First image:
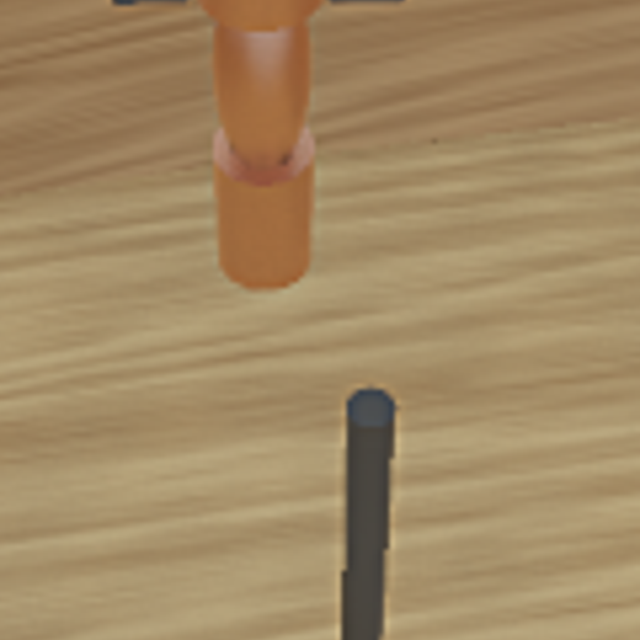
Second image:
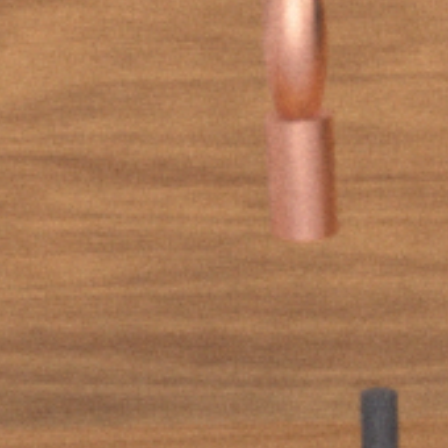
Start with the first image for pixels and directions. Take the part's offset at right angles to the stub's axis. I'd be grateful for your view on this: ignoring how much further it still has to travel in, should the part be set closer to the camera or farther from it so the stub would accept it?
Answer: closer
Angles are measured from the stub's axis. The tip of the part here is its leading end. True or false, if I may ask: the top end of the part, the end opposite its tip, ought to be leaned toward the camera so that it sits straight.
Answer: False
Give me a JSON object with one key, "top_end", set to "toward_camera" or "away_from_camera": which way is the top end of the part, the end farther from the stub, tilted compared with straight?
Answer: {"top_end": "toward_camera"}
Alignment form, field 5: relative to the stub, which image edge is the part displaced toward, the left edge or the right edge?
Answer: Left edge
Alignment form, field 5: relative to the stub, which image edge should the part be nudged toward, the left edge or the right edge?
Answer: Right edge
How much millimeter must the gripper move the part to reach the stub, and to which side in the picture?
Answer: 11.5 mm to the right
